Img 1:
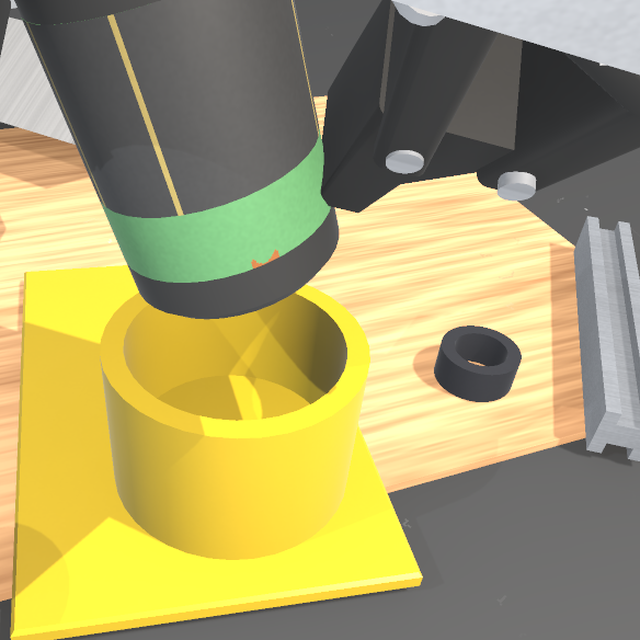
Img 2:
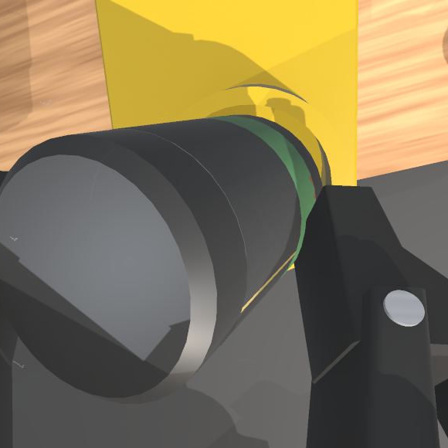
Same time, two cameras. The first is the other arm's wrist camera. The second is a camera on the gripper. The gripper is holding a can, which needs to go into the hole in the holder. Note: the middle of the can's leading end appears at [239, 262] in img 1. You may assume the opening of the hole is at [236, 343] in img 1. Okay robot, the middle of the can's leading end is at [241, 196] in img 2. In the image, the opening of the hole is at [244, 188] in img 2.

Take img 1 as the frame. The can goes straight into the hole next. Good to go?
No. Swing the can's back end 17.0° right, pivoting on its leading end. Then slide it straight in.

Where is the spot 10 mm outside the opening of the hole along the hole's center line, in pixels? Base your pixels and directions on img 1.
[237, 296]

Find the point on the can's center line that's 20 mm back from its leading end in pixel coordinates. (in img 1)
[203, 147]

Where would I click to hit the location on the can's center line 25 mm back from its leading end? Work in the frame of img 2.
[188, 223]

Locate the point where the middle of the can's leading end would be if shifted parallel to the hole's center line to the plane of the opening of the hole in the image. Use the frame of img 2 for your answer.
[245, 181]

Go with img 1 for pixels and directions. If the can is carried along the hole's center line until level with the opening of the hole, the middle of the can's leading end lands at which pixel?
[236, 337]
